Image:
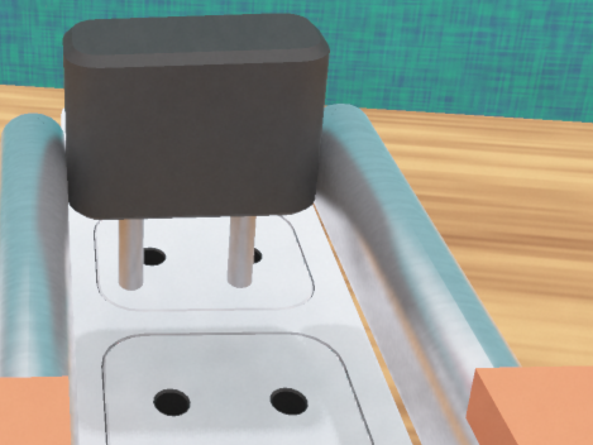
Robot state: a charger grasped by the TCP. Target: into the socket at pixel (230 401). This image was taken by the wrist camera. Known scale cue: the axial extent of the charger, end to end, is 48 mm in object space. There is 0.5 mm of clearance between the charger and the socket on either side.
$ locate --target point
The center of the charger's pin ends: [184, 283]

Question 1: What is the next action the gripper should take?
Move the charger 8.4 mm right and 16.8 mm towards the camera. Then slide it straight in.
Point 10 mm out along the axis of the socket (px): [233, 354]
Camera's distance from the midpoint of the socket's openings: 17.5 cm
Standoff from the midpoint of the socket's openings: 9.9 mm
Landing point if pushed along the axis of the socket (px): [183, 327]
